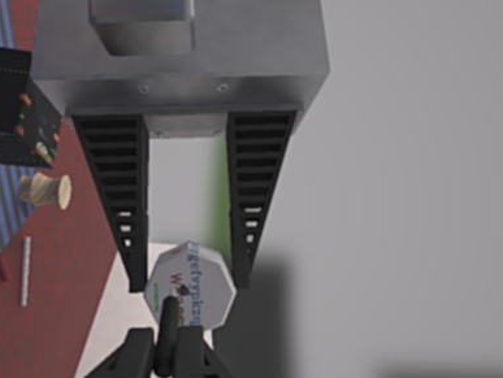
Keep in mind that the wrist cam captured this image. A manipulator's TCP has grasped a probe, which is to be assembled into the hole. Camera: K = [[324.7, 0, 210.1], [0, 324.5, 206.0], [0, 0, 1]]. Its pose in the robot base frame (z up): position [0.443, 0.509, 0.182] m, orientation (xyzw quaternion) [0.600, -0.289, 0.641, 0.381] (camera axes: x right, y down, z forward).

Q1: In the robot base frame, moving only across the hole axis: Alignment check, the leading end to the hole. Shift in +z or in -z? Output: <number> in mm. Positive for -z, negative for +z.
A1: -4.5
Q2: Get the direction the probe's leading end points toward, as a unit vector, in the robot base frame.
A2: [0.66, -0.75, 0.02]
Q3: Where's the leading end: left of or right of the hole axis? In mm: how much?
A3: left, 4.6 mm
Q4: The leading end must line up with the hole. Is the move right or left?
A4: right
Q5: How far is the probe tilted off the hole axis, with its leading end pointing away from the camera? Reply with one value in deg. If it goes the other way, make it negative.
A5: -1.4
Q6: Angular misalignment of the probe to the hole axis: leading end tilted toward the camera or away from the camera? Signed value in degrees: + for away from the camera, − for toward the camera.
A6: -1.4
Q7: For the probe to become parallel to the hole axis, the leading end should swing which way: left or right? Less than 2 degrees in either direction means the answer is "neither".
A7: right
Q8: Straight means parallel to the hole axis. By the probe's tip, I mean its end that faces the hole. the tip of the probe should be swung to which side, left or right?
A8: right
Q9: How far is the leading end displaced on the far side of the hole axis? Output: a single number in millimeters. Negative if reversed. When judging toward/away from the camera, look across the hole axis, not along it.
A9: -1.3
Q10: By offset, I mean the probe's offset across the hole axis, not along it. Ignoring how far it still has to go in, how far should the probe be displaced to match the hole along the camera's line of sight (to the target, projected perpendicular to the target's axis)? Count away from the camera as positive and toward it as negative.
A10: +1.3 mm
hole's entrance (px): (183, 291)
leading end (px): (172, 286)
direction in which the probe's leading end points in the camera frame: [-0.08, -0.14, 0.99]
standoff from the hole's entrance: 0.4 mm
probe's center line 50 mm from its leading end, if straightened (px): (155, 356)
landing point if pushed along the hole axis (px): (172, 286)
